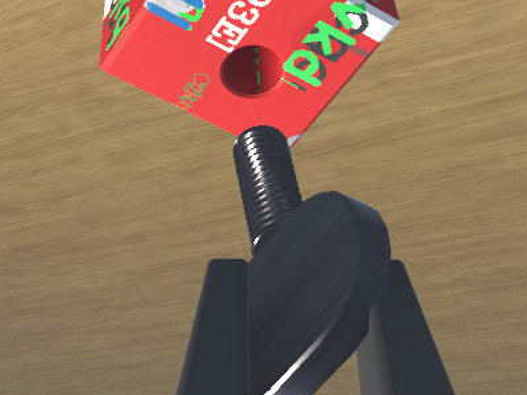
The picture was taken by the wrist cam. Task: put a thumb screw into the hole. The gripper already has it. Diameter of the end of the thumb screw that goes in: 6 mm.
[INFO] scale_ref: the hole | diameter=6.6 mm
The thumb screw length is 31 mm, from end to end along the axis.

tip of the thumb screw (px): (259, 146)
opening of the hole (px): (252, 71)
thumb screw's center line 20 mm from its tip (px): (289, 280)
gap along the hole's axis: 8.9 mm
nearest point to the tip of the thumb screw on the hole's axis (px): (257, 121)
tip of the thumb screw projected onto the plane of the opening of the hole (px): (255, 95)

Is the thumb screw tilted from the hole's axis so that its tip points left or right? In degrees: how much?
left, 5 deg

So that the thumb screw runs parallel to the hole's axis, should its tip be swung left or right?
right

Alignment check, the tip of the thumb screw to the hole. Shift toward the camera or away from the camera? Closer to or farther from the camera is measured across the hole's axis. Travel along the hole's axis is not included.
toward
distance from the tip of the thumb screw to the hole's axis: 3.3 mm
